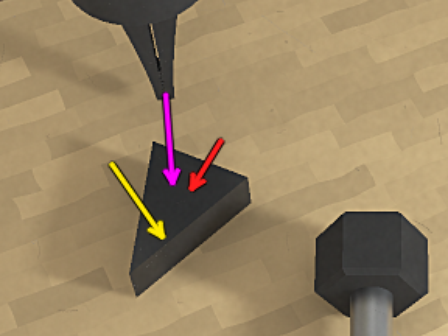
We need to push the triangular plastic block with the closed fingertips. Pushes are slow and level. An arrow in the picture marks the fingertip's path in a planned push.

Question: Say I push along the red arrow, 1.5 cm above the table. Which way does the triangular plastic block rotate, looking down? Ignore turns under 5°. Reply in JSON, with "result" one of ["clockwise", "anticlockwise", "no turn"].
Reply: {"result": "no turn"}
